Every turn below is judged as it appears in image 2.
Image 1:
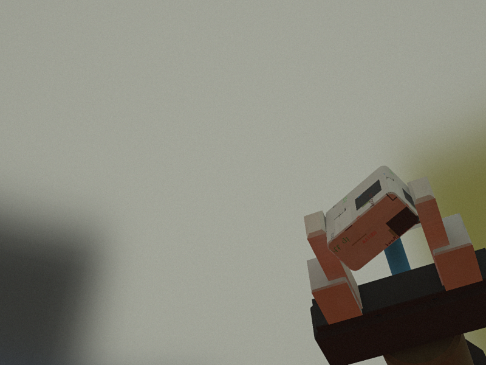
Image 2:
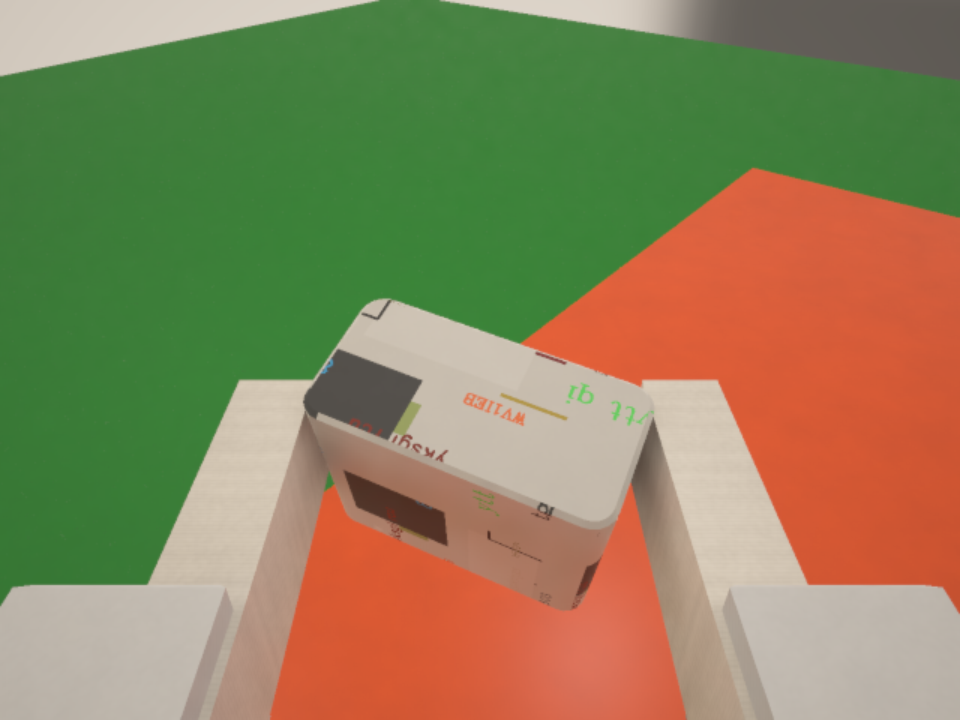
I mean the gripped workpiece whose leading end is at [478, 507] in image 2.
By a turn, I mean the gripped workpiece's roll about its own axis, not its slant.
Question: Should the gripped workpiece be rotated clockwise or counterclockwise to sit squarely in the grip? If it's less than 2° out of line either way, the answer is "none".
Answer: counterclockwise
